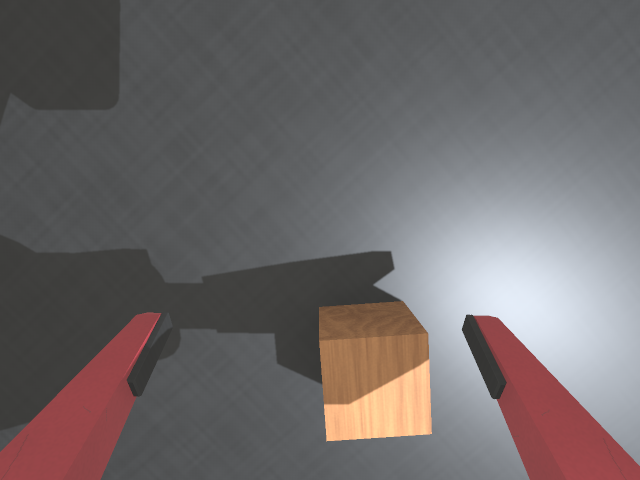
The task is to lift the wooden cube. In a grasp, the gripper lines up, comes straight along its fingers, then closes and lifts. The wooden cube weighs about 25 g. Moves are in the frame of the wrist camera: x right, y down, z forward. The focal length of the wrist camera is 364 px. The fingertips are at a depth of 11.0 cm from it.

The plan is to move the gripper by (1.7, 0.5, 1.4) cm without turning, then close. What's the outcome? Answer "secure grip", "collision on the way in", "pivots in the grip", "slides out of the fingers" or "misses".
secure grip

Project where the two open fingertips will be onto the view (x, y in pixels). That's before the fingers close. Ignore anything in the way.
(239, 323) and (497, 325)

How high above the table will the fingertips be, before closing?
2.5 cm

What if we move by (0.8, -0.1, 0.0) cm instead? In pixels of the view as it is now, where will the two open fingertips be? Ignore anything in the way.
(198, 315) and (489, 317)

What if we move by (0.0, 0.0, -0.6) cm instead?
(163, 323) and (471, 326)

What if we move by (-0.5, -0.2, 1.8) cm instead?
(178, 303) and (428, 305)
